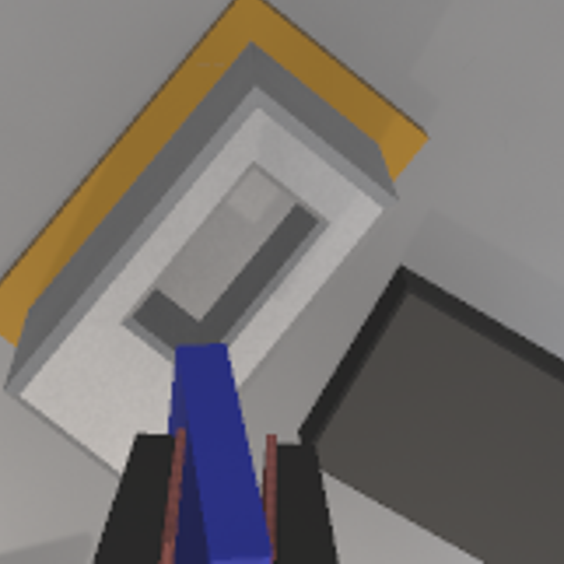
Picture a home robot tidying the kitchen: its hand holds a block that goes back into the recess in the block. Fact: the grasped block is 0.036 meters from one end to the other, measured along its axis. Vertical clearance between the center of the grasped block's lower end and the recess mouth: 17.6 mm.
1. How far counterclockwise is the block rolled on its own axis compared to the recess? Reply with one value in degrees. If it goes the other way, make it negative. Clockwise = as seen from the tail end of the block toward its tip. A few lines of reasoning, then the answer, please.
Across its tip, its midline runs from [167, 422] to [217, 420]
Matched to the recess, that would run from [173, 408] to [212, 434]
So it's rolled about 34° counterclockwise
Answer: 34
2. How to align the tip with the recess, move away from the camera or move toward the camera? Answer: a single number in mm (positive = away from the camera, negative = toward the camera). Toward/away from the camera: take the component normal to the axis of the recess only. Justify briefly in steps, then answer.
Tip at [193, 421], recess at [226, 272]
Gap along the axis ≈ 17.6 mm
Pushed straight in, it lands at [195, 351]
Its miss has a component of 78.1 px away from the camera
Scale that way ≈ 7.21 px/mm
Offset = 78.1 / 7.21 = 10.8 mm
Answer: -10.8
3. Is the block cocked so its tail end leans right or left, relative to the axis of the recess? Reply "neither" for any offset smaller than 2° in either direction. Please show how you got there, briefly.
Tip at [193, 421]
20 mm back along its center line: [211, 536]
If it were straight, that would be at [189, 522]
The difference has a component of 22.2 px right
At about 9.23 px/mm, that's 22.2 / 9.23 = 2.4 mm
Its tail end leans asin(2.4 / 20) = 7° that way, so its tip points left
Answer: Right
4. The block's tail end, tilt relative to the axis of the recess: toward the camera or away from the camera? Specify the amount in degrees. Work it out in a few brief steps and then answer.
If it were straight, the block would be seen about 29° from end-on
It's seen about 35° from end-on
Its tail end leans 35 - 29 = 6° away from the camera, so its tip points toward the camera
Answer: Away, 6°
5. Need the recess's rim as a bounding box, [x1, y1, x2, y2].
[130, 171, 320, 373]
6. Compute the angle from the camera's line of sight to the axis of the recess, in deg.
24°
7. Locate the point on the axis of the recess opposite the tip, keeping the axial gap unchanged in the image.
[226, 333]
